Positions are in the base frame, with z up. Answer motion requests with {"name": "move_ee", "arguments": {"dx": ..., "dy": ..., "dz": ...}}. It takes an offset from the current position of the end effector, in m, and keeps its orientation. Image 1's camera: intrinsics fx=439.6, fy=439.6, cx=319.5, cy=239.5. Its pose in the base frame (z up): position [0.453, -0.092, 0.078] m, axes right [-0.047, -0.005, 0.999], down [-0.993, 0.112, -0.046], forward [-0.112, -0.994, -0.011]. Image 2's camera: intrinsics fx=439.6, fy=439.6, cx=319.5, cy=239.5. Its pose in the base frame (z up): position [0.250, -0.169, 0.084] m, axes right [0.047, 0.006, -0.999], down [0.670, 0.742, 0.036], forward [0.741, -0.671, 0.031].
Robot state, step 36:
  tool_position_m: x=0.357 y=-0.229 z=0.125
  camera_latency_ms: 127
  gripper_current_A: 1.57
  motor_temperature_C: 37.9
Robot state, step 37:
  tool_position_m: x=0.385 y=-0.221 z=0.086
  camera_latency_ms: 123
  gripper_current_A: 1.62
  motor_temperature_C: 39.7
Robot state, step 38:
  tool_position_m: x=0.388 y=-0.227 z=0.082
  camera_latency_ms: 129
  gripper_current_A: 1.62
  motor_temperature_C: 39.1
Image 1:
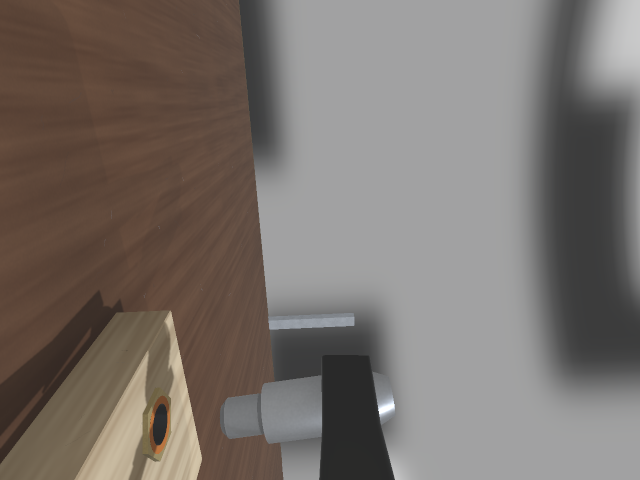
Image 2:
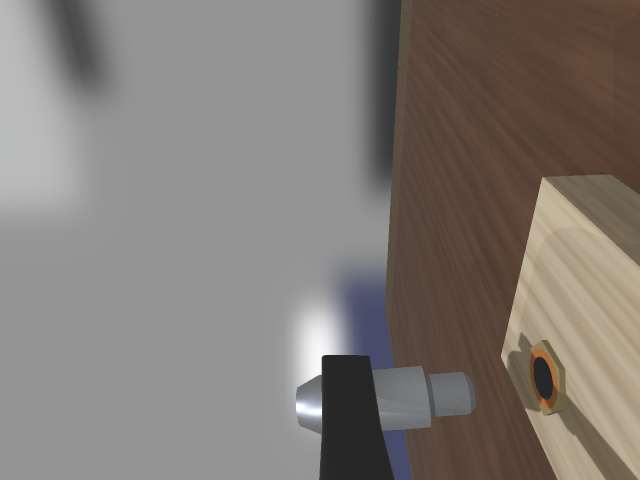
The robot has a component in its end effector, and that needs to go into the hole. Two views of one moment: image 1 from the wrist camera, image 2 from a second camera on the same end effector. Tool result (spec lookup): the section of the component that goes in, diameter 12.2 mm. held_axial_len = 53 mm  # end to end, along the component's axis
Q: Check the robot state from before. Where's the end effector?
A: x=0.388 y=-0.227 z=0.082
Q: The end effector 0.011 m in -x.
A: {"name": "move_ee", "arguments": {"dx": -0.011, "dy": 0.000, "dz": 0.000}}
